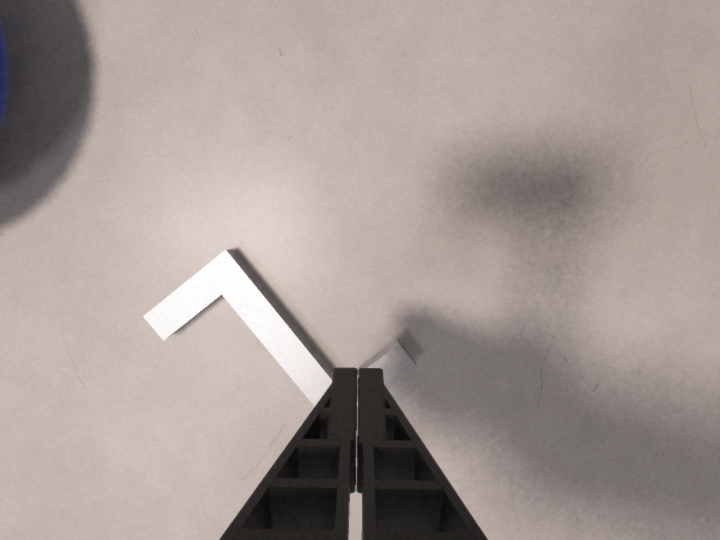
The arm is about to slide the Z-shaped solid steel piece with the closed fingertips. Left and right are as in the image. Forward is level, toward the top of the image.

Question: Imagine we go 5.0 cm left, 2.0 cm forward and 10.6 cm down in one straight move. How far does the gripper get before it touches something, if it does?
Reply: About 8.8 cm
